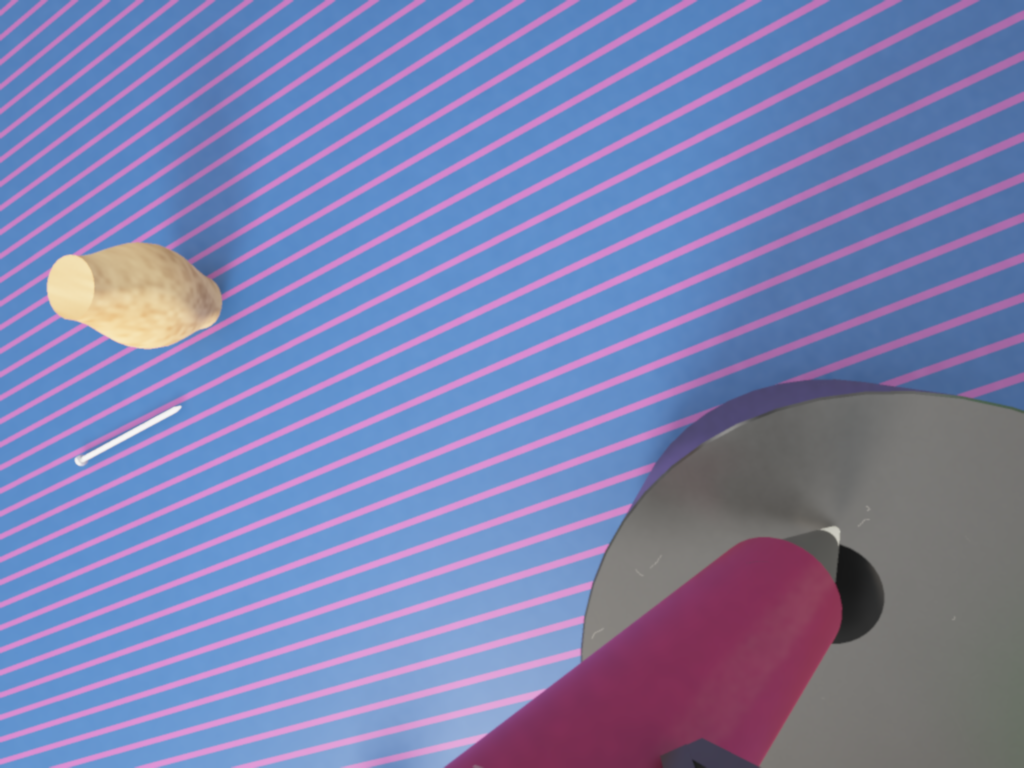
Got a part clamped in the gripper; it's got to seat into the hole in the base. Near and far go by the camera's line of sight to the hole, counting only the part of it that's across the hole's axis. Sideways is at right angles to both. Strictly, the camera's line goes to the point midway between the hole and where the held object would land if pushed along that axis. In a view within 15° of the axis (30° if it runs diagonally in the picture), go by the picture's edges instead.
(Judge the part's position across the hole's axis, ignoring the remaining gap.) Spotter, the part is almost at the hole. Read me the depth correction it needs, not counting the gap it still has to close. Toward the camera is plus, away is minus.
-9.2 mm

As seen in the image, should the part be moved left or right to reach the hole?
Left

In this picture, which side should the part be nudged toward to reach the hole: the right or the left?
It should be nudged toward the left.

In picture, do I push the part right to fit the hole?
No

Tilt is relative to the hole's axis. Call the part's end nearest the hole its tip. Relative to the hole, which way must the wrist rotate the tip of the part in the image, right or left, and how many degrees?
Left, 19 degrees
